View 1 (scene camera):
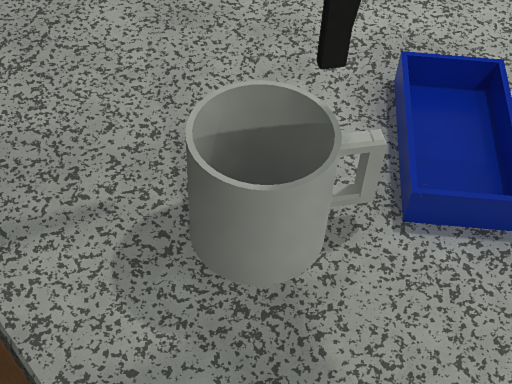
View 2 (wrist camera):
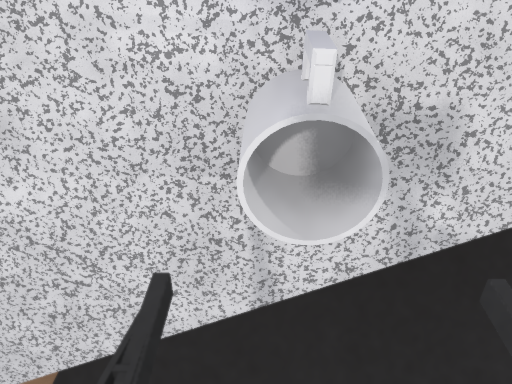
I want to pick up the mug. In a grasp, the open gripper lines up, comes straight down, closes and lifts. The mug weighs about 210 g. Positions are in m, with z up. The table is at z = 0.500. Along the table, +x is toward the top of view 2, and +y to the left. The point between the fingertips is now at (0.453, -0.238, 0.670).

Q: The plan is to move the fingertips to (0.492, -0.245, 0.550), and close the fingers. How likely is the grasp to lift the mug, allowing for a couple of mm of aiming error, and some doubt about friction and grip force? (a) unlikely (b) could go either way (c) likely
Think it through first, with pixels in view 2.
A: Open fingertips: (222, 78) and (418, 79)
Their height above the table: 0.050 m
Way in: clear.
The fingers overlap it by 0.021 m from their tips.
Width at the pads: 0.012 m
Once gripped, the pads press on it head-on.
Weight: about 210 g
Center of mass: (306, 139), 0.042 m horizontally from the middle of where it's gripped
The pads can hold that.
Answer: c

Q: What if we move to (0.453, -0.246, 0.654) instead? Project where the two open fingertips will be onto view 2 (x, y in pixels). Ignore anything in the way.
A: (201, 255) and (485, 260)

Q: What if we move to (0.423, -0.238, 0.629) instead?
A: (196, 269) and (425, 273)

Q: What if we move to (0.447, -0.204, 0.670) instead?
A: (81, 293) and (381, 299)
